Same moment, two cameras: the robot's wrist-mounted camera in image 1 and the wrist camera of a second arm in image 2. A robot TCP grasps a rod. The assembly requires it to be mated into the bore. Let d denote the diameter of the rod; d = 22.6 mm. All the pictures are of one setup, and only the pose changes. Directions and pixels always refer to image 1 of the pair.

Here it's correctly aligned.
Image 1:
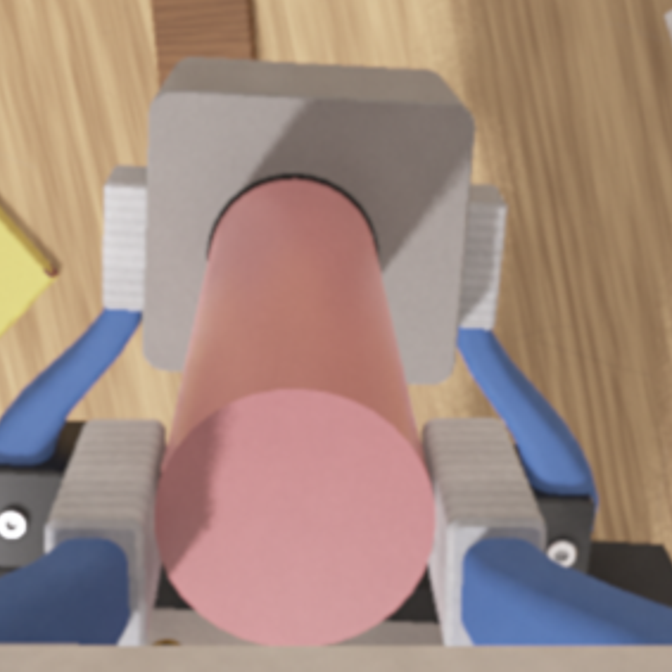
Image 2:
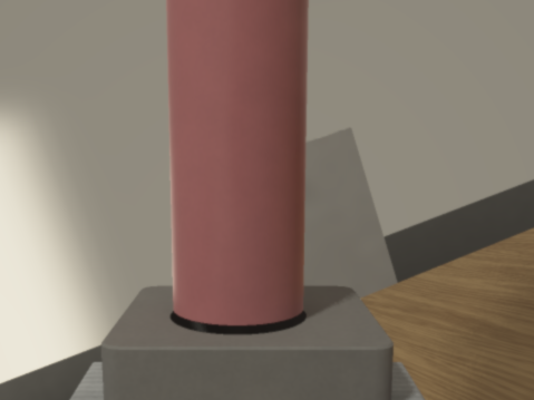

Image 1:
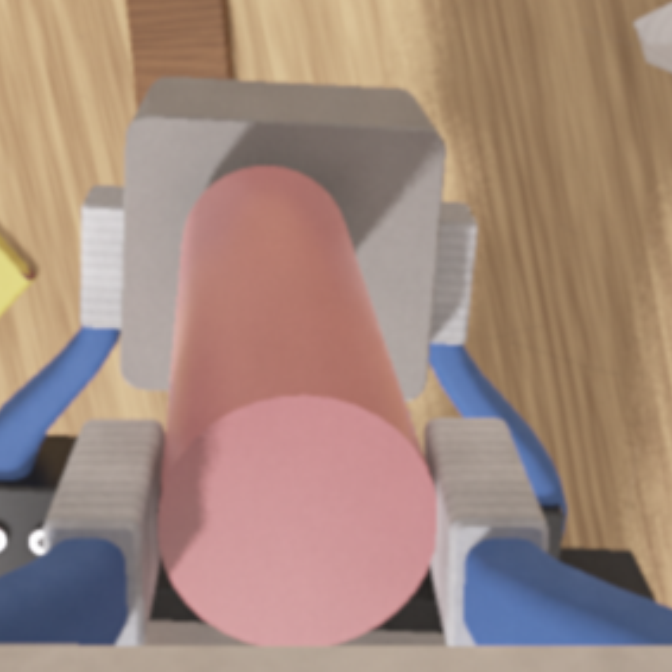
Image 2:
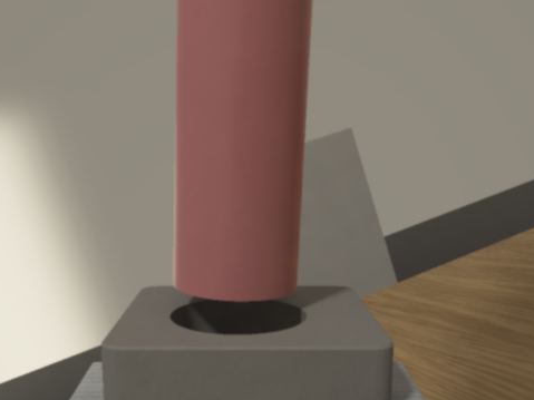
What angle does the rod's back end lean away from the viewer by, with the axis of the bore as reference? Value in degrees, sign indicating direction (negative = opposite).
1
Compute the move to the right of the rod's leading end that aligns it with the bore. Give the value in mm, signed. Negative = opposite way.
0.4
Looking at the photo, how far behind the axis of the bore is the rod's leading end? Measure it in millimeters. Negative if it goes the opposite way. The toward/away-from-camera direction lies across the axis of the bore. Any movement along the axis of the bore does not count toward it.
-5.9
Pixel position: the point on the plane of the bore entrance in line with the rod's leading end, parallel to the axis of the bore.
[265, 238]
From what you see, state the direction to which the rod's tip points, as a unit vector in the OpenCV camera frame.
[-0.04, -0.25, 0.97]

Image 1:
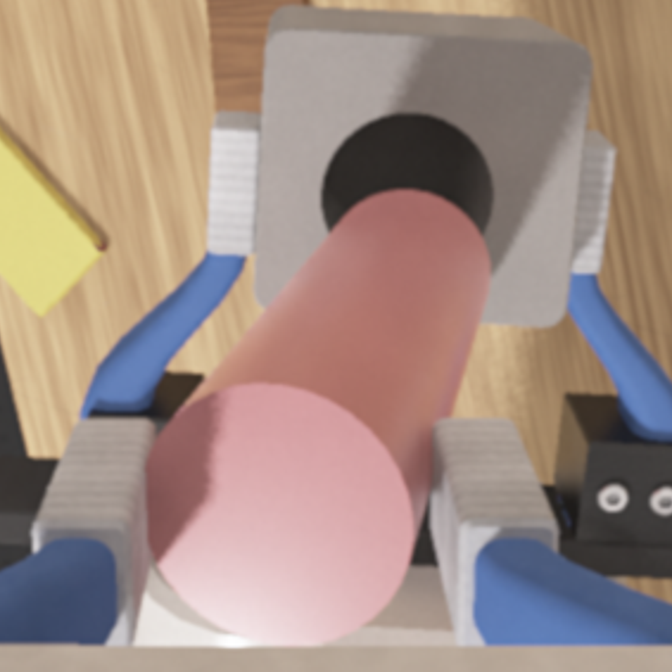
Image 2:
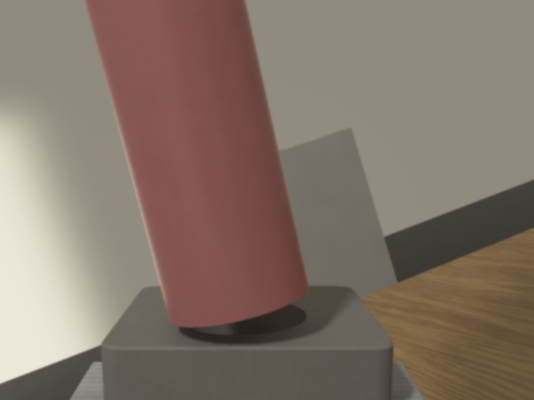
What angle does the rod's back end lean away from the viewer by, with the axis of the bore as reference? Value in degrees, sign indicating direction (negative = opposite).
-5
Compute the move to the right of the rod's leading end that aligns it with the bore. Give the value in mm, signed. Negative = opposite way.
3.3
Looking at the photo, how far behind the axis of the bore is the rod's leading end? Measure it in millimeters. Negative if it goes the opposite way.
8.6
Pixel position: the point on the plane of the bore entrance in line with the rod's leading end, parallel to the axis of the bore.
[403, 261]
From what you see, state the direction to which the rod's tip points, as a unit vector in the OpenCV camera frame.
[0.25, -0.20, 0.95]

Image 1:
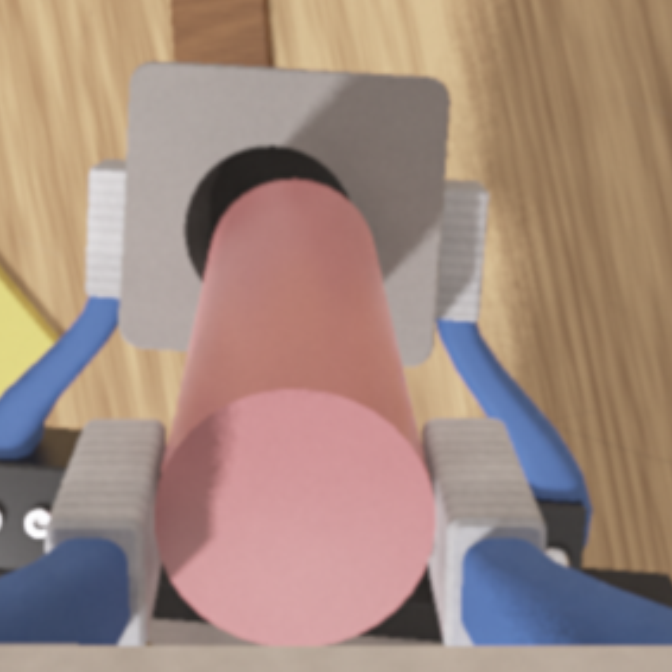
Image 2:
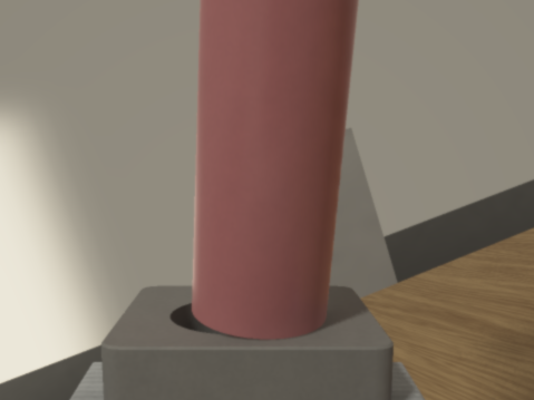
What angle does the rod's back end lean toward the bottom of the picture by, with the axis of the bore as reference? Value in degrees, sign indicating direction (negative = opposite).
8
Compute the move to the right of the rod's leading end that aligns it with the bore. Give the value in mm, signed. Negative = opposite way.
-3.3
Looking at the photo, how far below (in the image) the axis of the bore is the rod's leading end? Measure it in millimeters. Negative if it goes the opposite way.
3.8
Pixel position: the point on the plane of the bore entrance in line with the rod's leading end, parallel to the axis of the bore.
[293, 258]
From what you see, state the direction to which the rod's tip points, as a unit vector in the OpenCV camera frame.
[0.02, -0.22, 0.97]

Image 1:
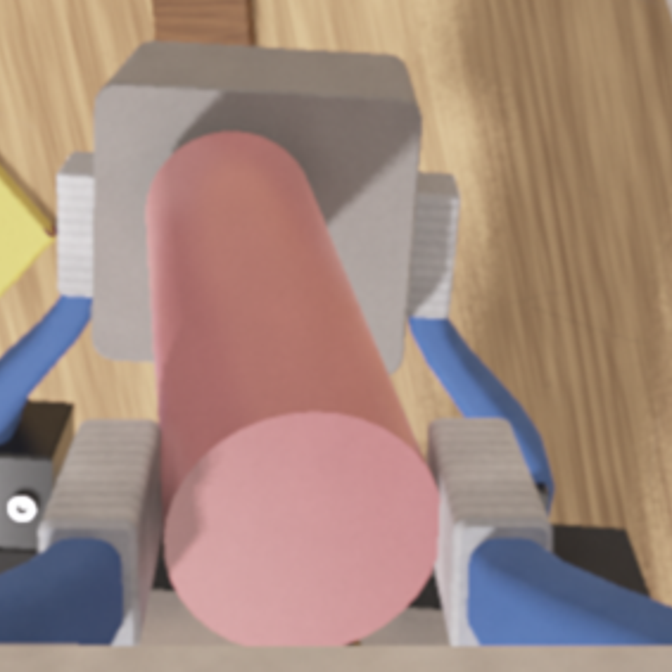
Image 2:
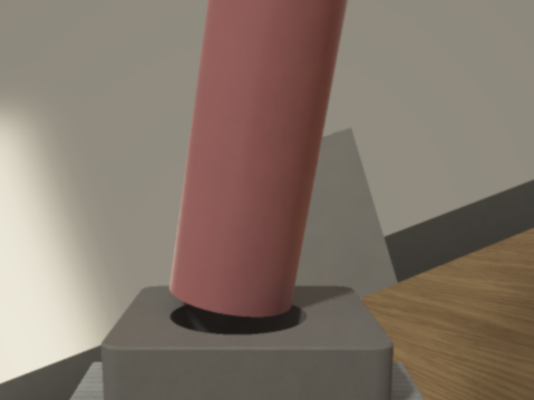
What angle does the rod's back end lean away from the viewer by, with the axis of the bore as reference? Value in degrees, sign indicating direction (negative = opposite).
2
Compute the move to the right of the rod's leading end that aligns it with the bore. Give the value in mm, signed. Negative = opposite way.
2.6
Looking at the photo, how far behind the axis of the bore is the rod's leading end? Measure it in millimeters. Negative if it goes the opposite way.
-5.7
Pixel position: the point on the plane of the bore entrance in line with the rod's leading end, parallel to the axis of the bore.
[230, 207]
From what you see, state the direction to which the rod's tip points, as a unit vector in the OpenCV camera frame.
[-0.11, -0.33, 0.94]
